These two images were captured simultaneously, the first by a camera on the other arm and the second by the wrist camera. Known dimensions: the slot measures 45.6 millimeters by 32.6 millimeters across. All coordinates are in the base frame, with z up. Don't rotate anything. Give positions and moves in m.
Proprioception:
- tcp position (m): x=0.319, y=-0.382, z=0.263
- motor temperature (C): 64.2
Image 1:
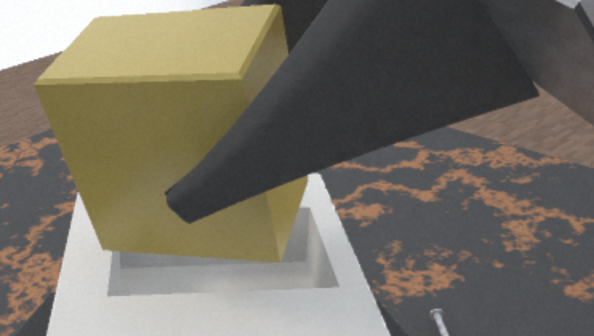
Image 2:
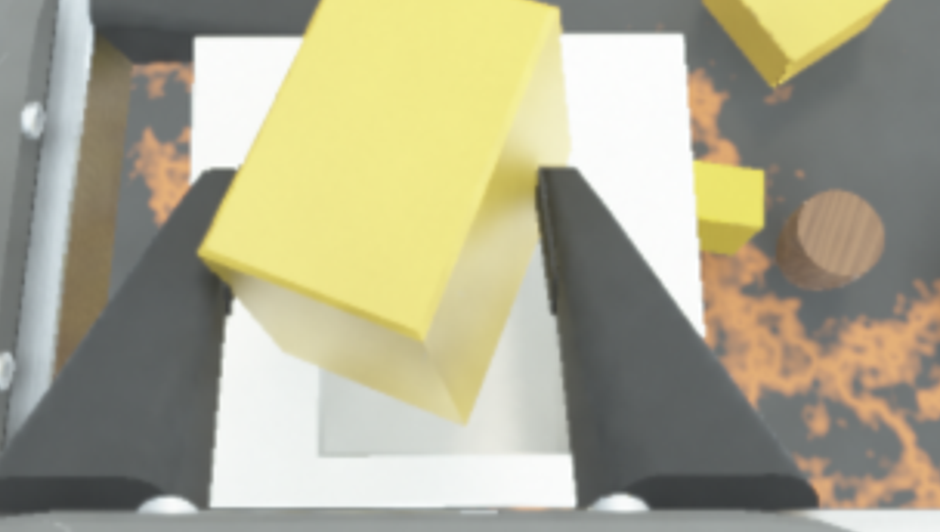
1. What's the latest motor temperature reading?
64.2 C
